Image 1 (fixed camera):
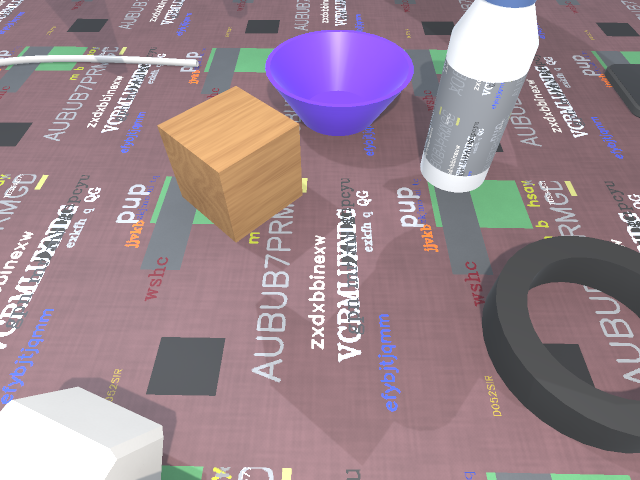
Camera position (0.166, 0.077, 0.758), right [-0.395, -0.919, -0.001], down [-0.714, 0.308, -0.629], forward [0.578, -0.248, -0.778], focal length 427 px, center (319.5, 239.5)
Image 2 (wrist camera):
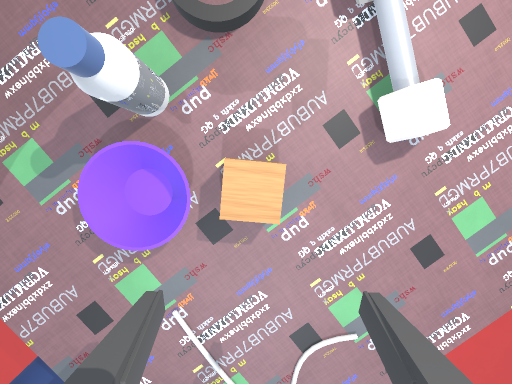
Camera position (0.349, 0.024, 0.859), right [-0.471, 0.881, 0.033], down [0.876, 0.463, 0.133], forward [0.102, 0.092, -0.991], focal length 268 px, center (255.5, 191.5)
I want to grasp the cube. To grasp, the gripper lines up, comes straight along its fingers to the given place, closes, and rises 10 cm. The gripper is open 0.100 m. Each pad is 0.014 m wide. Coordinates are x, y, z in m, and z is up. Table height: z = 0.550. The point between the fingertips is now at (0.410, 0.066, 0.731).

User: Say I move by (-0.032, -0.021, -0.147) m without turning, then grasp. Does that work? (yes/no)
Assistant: yes

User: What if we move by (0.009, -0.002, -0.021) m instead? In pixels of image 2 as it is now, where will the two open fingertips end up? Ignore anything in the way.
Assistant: (165, 292) and (335, 293)

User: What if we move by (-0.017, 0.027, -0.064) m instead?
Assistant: (233, 250) and (365, 252)

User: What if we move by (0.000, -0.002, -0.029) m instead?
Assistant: (176, 273) and (338, 275)

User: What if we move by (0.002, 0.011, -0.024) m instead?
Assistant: (191, 288) and (357, 289)

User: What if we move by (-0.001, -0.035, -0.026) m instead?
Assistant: (123, 250) and (293, 252)

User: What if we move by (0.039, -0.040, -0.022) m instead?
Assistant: (84, 306) and (255, 307)

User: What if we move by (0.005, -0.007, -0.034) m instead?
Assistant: (166, 273) and (324, 274)

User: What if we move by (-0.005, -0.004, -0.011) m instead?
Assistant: (168, 277) and (351, 279)
